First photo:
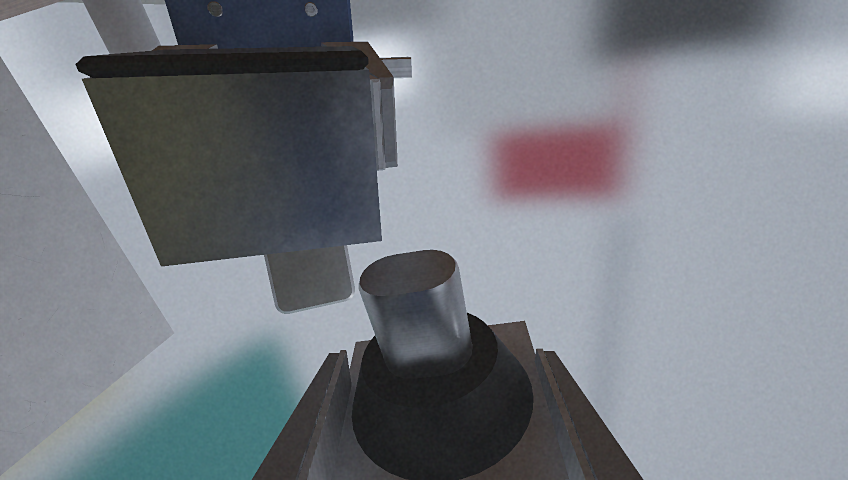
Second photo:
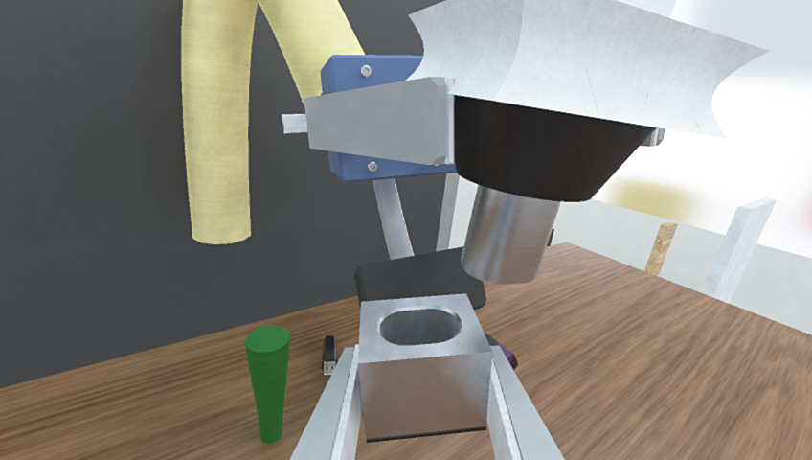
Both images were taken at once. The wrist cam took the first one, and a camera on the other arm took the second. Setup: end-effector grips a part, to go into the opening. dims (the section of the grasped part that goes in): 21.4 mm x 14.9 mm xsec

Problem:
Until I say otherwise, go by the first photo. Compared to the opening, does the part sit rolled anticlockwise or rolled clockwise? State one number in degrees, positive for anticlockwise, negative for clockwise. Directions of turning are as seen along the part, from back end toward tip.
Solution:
14
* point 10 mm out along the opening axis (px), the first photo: (295, 263)
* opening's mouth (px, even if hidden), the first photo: (285, 217)

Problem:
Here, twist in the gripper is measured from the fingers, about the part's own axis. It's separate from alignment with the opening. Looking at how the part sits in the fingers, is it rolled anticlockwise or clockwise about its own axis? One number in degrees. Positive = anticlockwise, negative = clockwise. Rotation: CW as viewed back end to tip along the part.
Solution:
0
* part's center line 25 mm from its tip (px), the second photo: (523, 179)

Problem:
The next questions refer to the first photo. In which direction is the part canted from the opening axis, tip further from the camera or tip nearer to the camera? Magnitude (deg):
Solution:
0°
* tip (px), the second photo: (498, 269)
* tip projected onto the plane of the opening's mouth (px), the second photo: (494, 312)
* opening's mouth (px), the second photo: (419, 323)
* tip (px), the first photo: (407, 271)
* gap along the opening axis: 14 mm
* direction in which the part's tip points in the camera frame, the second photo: [-0.15, 0.92, 0.37]
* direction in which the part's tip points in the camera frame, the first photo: [-0.19, -0.84, -0.52]
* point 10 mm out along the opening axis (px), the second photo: (418, 292)
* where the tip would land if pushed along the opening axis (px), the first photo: (404, 211)
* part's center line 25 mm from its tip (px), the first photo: (428, 353)
